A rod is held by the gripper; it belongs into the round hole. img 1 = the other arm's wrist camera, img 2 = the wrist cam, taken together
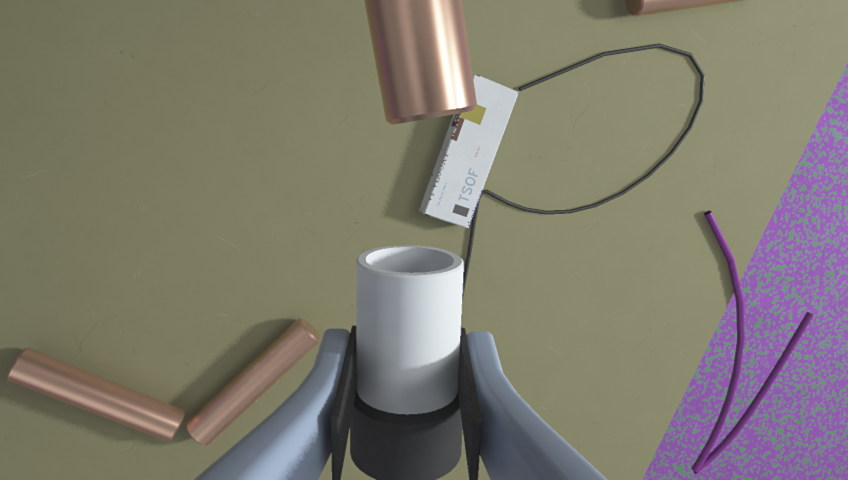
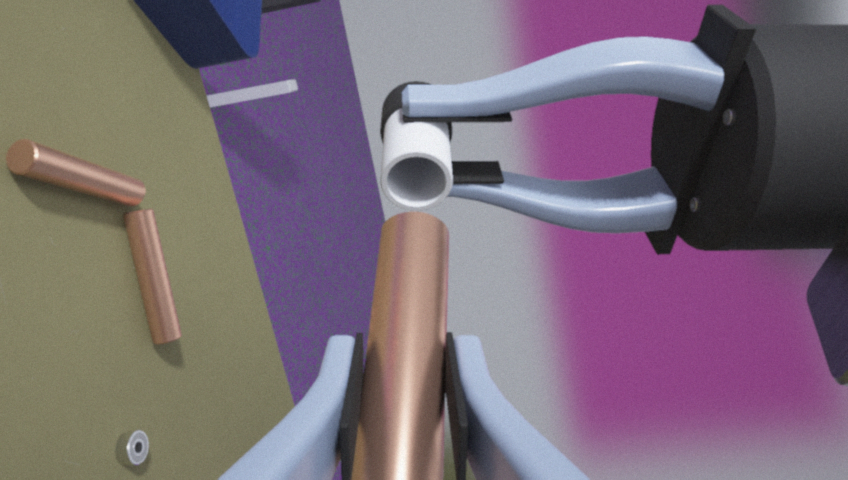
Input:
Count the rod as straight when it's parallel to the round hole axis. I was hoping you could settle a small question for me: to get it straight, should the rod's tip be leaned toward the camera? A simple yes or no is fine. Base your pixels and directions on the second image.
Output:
No
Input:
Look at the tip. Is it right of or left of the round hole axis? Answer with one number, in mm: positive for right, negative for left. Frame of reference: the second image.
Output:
0
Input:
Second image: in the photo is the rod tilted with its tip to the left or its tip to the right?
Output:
right
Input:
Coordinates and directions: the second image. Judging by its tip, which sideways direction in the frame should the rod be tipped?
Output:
Left
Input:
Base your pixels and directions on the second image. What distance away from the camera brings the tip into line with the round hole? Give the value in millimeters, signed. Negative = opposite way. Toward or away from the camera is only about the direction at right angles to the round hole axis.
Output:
4
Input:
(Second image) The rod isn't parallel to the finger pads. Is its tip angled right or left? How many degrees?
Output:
Right, 4 degrees
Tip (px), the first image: (432, 117)
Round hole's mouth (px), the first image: (410, 259)
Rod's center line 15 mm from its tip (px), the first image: (419, 39)
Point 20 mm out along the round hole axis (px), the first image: (412, 163)
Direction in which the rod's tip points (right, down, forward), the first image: [0.17, 0.96, 0.20]
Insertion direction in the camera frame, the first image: [-0.03, 0.97, 0.26]
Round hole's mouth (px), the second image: (416, 182)
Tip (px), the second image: (415, 231)
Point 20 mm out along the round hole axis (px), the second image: (416, 221)
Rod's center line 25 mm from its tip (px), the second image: (409, 310)
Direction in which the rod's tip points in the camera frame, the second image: [0.05, -0.77, 0.63]
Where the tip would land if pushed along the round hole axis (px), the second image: (415, 172)
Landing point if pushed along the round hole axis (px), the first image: (427, 258)
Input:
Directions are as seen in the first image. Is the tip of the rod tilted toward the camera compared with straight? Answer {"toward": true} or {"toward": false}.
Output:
{"toward": true}
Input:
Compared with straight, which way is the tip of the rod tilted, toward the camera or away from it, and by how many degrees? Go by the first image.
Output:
Toward the camera, 3°
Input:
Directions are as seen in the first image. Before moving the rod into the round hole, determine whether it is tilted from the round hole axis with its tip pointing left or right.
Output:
Right
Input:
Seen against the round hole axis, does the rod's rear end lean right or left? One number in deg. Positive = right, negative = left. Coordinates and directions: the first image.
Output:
-11
